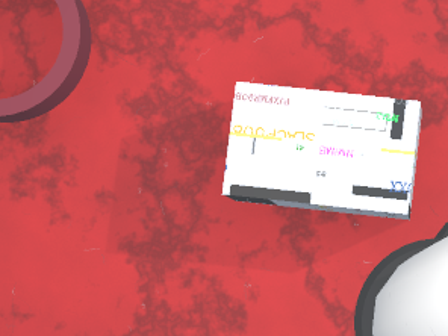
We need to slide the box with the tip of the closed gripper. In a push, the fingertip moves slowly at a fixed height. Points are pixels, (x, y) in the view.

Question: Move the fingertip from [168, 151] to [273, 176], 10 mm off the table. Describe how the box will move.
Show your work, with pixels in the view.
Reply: In the view, it goes mostly right.
The center of mass is at [325, 152].
The push's line passes below the center of mass.
Pushing right, below the center of mass, turns it counterclockwise.
Answer: It slides, and turns counterclockwise by about 10° (seen from above).
